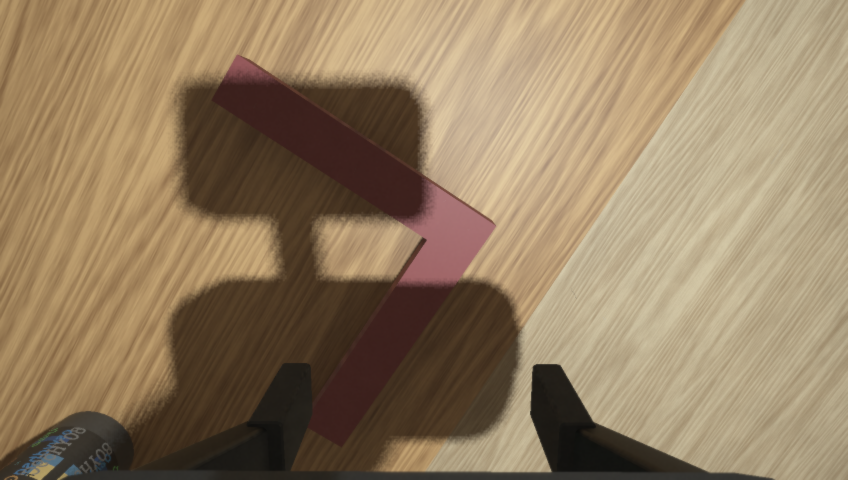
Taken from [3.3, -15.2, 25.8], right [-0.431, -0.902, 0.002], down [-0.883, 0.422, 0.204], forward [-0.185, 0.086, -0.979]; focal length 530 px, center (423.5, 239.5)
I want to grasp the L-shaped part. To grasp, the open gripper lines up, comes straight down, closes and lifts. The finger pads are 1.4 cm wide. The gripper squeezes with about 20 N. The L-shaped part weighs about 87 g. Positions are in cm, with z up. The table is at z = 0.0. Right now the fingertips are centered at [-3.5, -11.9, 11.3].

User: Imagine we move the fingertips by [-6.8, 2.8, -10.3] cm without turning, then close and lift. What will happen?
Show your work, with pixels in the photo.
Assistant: Open fingertips: [366, 424] and [492, 425]
Their height above the table: 1.0 cm
Way in: a finger hits the L-shaped part at [362, 416].
Answer: A finger hits the L-shaped part on the way in.
